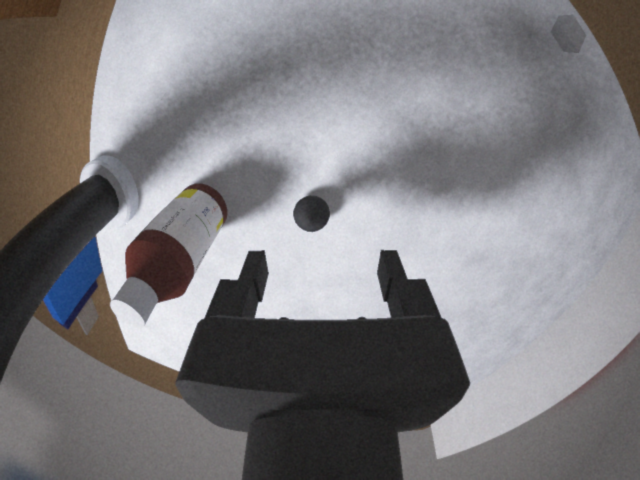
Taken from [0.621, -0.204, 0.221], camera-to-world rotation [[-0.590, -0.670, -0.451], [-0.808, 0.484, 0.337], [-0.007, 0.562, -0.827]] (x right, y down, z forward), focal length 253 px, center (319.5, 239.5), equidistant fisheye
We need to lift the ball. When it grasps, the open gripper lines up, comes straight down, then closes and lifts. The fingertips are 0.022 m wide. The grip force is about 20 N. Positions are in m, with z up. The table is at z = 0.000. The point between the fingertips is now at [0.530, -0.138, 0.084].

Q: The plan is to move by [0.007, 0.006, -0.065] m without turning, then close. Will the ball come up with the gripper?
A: Yes.

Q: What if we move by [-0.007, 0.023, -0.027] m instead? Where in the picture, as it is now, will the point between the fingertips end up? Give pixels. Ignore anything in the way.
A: [304, 260]

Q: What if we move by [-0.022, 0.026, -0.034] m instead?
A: [313, 266]

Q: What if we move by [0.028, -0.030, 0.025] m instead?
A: [337, 233]

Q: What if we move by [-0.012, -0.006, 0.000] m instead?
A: [339, 268]

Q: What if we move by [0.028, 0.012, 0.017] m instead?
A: [280, 259]

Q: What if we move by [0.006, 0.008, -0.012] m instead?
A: [309, 252]

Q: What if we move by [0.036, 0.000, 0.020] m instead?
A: [285, 244]

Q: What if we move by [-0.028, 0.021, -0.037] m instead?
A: [322, 266]
